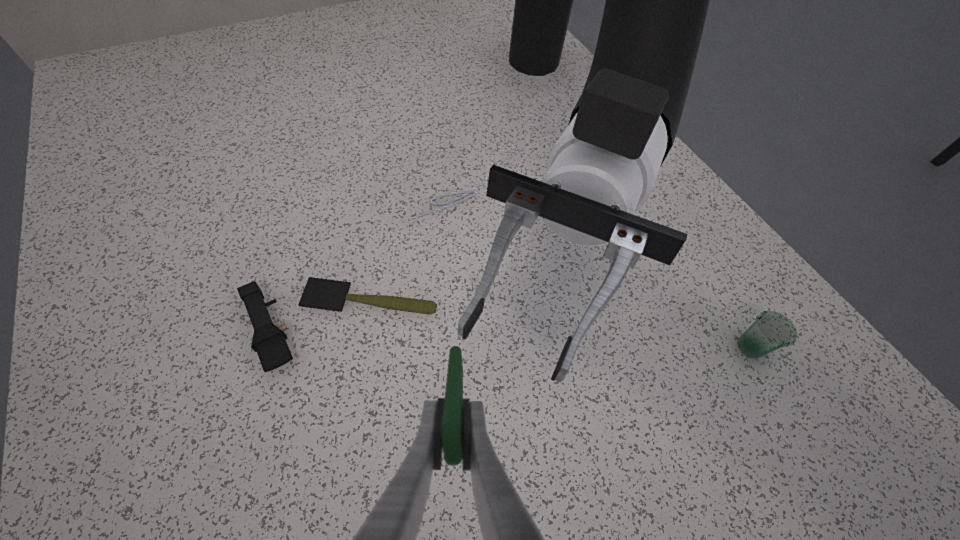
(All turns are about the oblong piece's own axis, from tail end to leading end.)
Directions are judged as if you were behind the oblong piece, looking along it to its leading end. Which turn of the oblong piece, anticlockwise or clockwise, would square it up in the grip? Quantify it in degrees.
clockwise, 7°
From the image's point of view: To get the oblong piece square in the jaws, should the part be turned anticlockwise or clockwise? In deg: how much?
clockwise, 7°
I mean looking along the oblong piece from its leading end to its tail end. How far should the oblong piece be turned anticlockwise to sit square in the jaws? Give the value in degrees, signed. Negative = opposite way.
7
